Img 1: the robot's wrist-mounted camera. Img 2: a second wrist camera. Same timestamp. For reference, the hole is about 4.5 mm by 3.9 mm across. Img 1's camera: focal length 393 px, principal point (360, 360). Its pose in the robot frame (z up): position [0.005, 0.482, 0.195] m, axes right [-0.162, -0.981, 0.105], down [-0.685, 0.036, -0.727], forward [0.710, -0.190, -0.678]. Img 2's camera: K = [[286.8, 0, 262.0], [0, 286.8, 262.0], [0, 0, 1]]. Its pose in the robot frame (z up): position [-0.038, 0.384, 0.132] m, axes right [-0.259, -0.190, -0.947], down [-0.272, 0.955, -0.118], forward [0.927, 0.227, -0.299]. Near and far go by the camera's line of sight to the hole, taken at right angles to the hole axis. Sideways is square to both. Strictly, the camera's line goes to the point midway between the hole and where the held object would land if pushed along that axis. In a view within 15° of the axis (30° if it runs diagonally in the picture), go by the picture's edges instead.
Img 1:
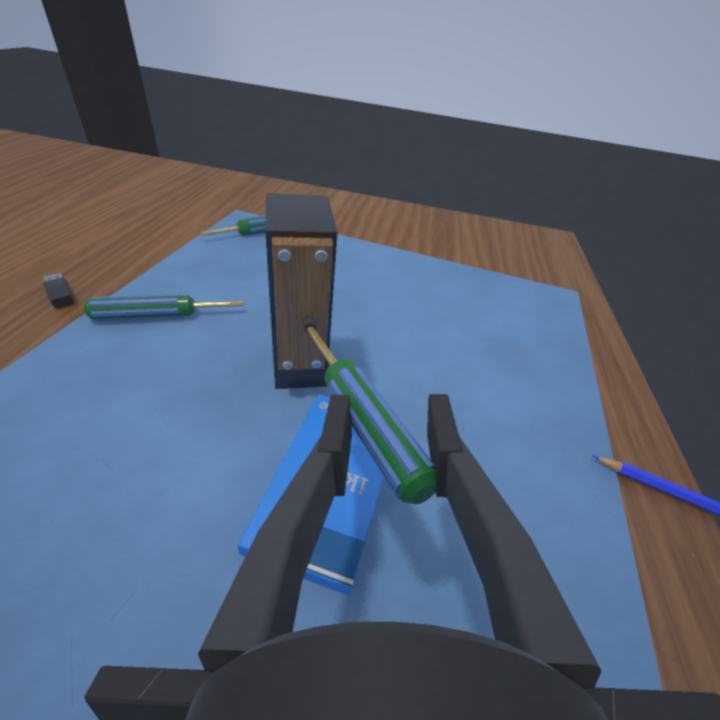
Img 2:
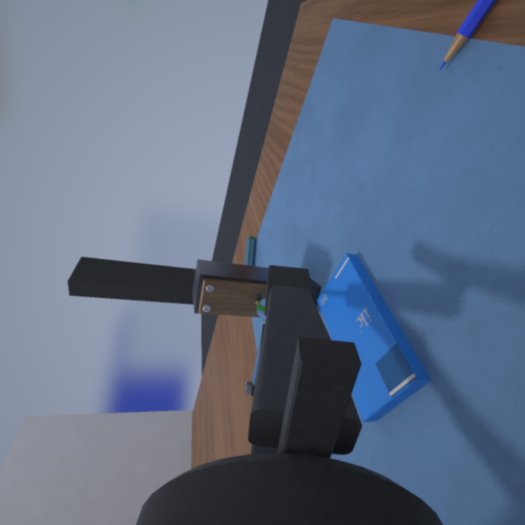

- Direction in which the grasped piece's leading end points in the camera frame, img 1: [-0.44, -0.57, 0.69]
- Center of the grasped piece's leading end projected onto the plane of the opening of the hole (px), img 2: (256, 300)
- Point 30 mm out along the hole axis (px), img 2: (269, 316)
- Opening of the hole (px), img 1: (310, 328)
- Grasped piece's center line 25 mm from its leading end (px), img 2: (263, 306)
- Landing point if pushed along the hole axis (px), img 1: (309, 324)
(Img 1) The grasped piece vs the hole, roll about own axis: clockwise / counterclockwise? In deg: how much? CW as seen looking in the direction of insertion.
Hard to tell from this view: somewhere between 25° clockwise and 19° counterclockwise. A closer look or another angle would help.
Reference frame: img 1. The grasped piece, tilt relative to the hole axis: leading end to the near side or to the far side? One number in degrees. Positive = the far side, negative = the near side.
4
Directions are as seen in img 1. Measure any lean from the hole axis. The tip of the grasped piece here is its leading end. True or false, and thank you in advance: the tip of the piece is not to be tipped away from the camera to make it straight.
True
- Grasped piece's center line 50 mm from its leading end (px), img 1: (350, 387)
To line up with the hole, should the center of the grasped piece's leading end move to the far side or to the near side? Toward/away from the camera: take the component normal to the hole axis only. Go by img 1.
Far side
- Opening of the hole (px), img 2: (259, 300)
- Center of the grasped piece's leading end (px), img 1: (310, 329)
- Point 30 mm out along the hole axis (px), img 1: (314, 366)
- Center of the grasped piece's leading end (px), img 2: (257, 302)
